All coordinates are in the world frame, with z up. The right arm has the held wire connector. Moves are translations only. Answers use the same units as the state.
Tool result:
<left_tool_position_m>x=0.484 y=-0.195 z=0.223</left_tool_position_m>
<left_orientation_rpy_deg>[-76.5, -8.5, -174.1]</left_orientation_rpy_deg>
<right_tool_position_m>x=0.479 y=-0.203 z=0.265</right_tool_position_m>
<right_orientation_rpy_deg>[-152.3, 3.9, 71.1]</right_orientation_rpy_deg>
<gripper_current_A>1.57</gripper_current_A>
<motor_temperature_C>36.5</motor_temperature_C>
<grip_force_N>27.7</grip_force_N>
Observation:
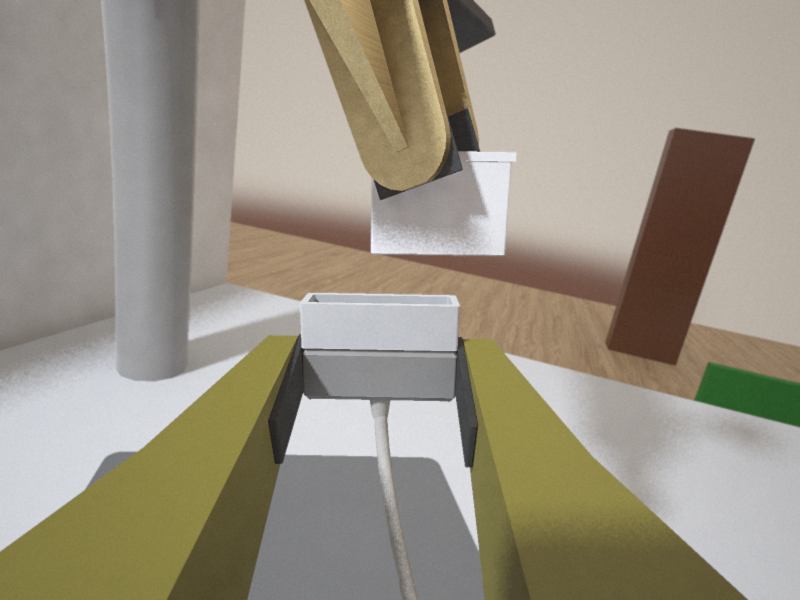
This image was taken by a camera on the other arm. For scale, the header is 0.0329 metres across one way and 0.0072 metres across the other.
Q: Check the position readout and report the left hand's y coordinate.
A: -0.195
